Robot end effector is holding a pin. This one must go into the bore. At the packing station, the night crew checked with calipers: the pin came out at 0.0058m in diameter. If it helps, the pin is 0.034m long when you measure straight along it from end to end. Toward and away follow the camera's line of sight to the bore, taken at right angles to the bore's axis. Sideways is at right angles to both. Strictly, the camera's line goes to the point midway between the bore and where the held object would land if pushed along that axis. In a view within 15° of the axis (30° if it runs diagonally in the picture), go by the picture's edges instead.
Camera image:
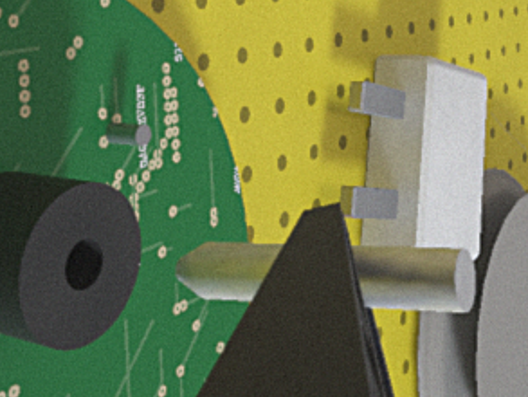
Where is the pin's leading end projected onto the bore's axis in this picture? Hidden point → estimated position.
(188, 285)
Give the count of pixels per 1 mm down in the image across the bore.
8.8
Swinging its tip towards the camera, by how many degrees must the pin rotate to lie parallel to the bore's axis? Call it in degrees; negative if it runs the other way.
-5
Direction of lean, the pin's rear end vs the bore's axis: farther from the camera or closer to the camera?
Farther
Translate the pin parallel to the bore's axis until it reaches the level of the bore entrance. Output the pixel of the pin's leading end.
(77, 248)
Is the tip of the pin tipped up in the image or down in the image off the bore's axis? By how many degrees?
7° down
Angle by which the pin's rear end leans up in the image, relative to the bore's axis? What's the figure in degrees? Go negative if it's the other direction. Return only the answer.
7
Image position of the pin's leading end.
(181, 268)
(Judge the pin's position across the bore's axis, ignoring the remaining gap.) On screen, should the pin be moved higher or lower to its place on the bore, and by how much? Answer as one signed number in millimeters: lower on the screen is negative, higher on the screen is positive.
-1.6 mm
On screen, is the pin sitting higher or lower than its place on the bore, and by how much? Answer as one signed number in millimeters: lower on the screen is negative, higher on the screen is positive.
+1.6 mm
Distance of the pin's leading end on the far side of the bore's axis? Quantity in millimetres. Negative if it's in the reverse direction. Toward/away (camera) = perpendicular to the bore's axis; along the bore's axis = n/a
-1.8
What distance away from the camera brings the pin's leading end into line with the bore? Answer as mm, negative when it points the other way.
1.8
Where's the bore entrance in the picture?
(84, 264)
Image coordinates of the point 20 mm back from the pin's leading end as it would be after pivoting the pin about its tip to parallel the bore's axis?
(327, 297)
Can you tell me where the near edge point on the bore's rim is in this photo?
(66, 260)
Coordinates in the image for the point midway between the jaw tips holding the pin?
(338, 261)
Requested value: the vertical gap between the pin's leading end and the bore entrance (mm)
17.4
